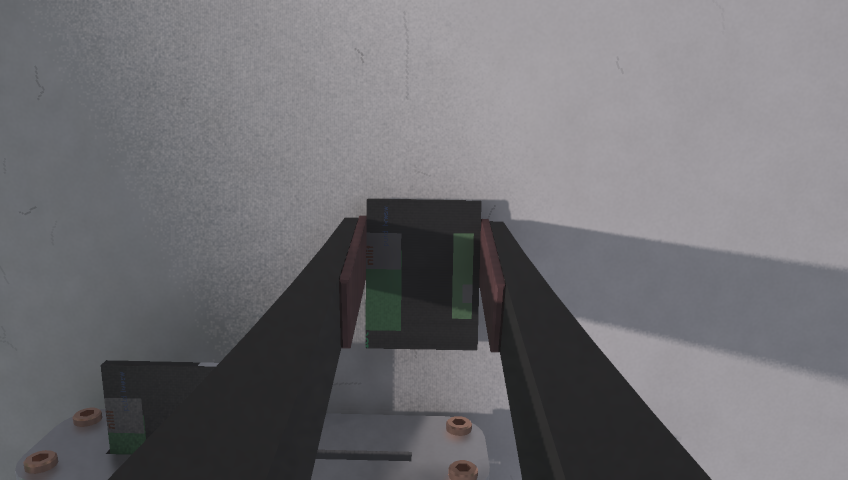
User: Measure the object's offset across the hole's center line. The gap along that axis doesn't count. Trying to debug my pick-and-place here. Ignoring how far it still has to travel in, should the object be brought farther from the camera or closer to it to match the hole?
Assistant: Closer
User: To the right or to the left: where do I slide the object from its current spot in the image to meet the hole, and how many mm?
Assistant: To the left, 14.8 mm
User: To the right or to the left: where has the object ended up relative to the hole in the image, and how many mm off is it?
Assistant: To the right, 14.8 mm
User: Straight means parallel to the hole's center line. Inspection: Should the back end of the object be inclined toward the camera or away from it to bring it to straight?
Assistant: The back end should be inclined 9° toward the camera.
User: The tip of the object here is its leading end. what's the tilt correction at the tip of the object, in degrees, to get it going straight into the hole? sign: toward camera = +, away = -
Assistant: -9°
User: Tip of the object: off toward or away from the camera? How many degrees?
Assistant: Toward, 9°
